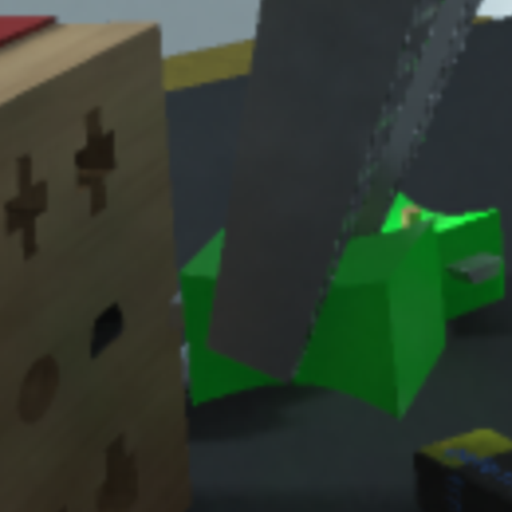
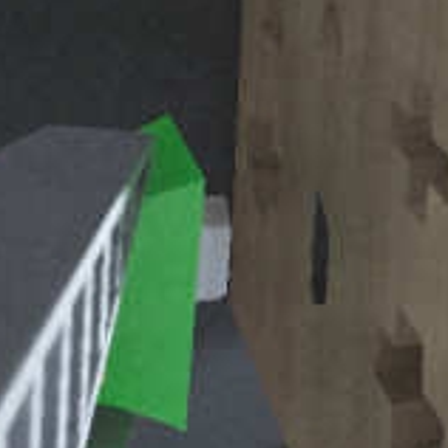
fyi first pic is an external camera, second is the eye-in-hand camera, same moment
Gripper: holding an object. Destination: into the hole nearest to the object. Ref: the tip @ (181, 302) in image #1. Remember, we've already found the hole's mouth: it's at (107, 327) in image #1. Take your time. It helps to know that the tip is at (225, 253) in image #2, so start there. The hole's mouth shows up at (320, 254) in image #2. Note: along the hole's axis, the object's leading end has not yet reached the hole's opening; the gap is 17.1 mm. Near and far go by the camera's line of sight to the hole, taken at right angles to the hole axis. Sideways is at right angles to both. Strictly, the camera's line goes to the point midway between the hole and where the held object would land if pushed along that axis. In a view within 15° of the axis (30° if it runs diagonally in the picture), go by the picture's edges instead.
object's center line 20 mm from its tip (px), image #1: (290, 307)
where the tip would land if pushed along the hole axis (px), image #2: (340, 235)
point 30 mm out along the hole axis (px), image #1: (267, 334)

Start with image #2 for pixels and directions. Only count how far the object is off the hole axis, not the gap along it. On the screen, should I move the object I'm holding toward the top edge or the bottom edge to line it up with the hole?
bottom

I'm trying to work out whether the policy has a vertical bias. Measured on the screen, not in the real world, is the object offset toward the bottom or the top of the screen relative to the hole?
Top
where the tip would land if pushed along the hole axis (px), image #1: (89, 299)

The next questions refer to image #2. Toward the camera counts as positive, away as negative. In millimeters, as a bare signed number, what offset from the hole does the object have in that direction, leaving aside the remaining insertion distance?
10
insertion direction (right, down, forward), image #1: [-0.95, 0.05, 0.31]
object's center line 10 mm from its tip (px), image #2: (153, 260)

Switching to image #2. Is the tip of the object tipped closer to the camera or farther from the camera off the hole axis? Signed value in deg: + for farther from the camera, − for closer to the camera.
2
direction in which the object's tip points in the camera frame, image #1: [-0.93, 0.06, 0.36]
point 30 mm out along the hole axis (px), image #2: (120, 286)

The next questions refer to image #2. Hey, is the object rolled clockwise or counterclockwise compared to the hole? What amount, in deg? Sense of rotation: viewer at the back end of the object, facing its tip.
4° counterclockwise
